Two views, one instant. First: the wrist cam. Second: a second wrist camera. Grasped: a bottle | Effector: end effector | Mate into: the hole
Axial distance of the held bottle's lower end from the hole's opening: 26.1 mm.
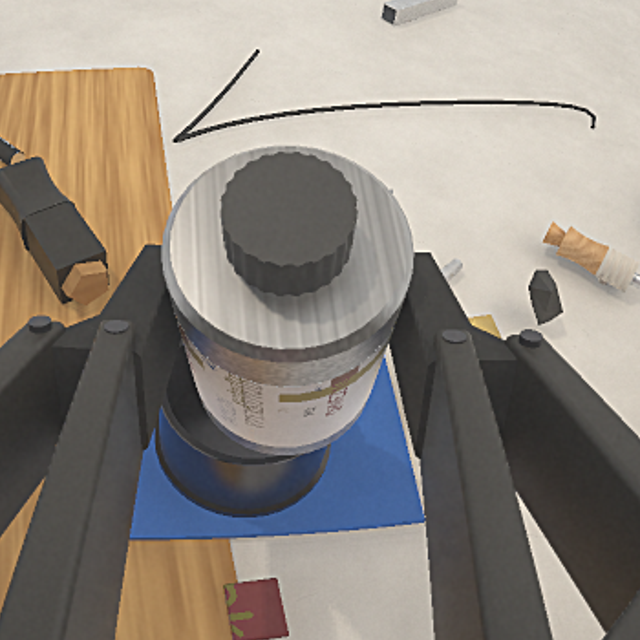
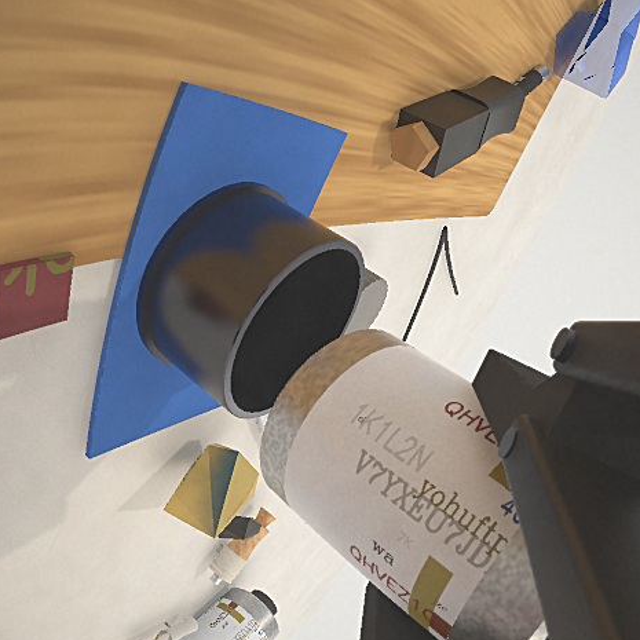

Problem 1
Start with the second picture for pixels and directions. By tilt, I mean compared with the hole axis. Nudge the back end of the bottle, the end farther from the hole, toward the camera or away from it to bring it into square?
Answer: Away from it
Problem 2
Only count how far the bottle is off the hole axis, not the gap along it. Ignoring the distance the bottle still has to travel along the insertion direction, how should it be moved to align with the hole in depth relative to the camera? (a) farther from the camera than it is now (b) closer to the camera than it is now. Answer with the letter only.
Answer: a
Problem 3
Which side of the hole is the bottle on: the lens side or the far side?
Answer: the lens side
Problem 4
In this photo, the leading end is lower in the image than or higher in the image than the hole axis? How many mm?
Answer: 12.5 mm lower
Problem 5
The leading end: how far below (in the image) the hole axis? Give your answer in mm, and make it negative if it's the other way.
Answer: 12.5
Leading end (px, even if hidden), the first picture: (284, 372)
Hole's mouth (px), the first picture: (250, 384)
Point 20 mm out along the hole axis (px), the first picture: (255, 348)
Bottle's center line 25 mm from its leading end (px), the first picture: (285, 339)
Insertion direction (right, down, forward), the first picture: [-0.11, 0.75, 0.65]
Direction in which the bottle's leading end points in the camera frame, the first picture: [0.00, 0.56, 0.83]
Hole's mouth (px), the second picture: (300, 333)
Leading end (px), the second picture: (334, 414)
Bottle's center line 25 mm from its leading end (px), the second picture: (403, 467)
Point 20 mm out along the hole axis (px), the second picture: (352, 370)
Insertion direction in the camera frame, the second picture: [-0.80, -0.56, 0.20]
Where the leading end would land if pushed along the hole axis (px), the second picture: (263, 361)
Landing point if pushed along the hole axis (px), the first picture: (274, 418)
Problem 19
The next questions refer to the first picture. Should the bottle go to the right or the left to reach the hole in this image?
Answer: The left
